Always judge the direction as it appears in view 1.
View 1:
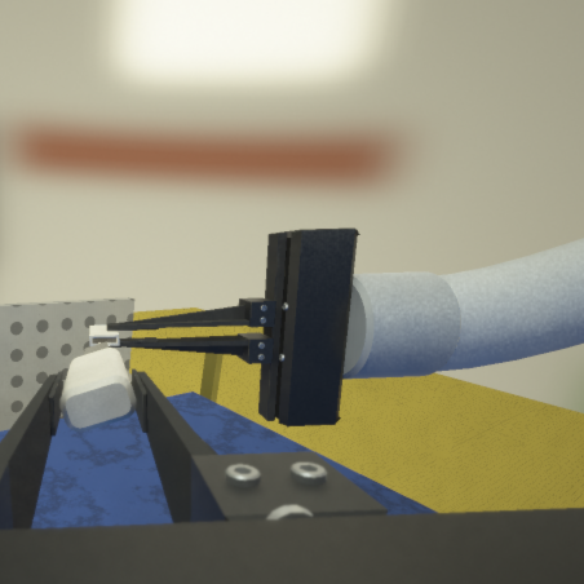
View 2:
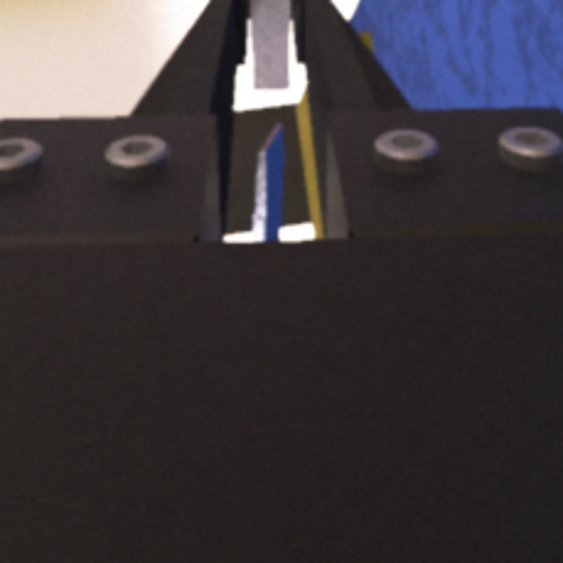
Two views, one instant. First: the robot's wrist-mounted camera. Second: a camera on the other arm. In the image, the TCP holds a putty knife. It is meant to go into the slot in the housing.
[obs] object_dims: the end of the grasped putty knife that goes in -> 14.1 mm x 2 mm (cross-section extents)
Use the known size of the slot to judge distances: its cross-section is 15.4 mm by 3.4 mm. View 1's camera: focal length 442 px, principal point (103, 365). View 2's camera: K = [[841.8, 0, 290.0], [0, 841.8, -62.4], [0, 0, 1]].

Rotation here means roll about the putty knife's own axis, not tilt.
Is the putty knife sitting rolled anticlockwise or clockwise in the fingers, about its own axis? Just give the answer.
Anticlockwise
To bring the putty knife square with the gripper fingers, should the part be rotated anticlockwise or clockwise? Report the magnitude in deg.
15.7° clockwise
